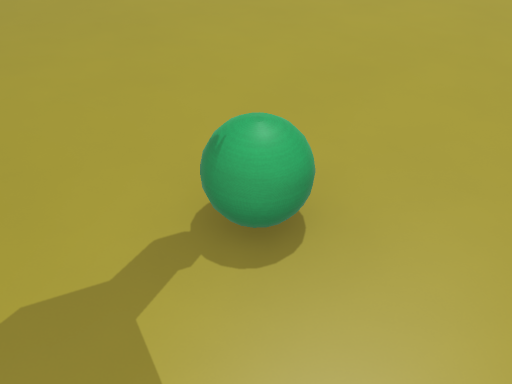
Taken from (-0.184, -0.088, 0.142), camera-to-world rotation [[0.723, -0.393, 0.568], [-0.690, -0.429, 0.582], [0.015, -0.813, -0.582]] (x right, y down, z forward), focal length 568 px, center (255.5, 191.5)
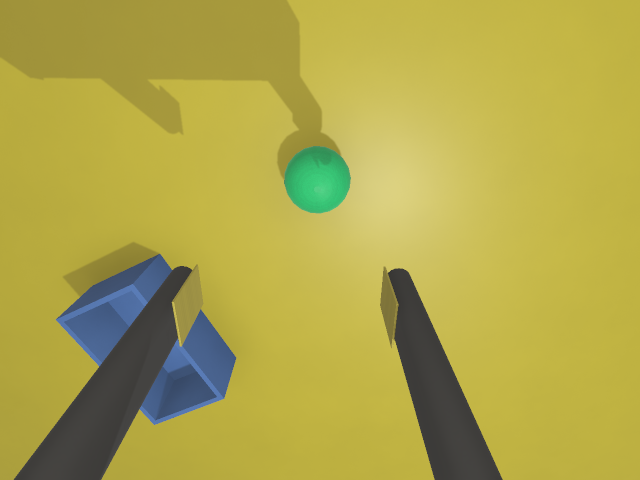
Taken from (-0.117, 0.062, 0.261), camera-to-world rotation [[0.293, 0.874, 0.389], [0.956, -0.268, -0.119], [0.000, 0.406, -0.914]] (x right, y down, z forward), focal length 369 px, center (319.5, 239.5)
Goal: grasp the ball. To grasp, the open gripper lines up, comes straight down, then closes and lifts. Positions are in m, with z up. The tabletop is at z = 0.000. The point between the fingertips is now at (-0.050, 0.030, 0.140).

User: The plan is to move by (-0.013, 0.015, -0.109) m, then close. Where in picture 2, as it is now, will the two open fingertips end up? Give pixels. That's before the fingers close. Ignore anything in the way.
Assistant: (264, 172) and (372, 173)

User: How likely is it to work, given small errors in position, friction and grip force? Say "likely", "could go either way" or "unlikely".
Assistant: could go either way
